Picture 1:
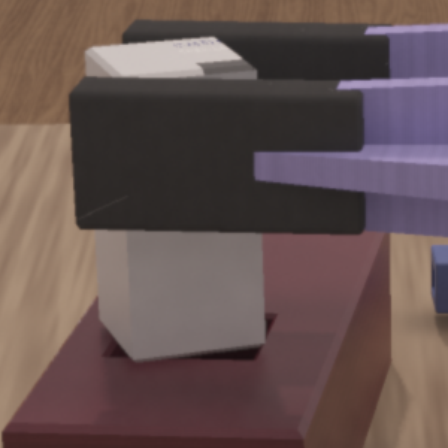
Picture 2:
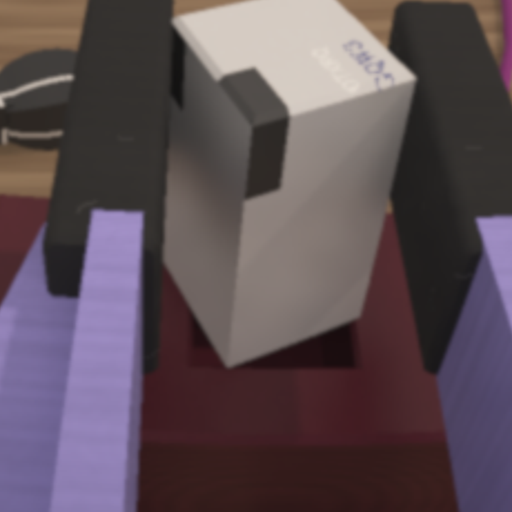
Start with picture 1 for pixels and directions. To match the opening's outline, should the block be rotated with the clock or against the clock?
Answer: with
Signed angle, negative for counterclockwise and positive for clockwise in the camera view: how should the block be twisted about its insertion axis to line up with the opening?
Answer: 25°
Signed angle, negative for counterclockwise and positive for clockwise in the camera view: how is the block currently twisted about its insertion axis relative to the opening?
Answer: -25°
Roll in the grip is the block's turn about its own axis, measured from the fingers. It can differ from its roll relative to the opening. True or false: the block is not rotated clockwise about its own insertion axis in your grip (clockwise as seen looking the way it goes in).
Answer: True
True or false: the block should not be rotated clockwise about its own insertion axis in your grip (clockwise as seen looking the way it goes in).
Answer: False
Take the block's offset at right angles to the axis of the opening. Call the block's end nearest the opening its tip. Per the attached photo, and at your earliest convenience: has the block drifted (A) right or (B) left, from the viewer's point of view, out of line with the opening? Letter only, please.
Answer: B
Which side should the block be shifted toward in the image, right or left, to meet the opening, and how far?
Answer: Right, 1.4 mm
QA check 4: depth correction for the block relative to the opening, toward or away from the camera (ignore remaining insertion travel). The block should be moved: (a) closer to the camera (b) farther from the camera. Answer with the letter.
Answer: b
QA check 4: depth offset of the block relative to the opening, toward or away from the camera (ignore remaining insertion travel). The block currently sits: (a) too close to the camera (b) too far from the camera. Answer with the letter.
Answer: a
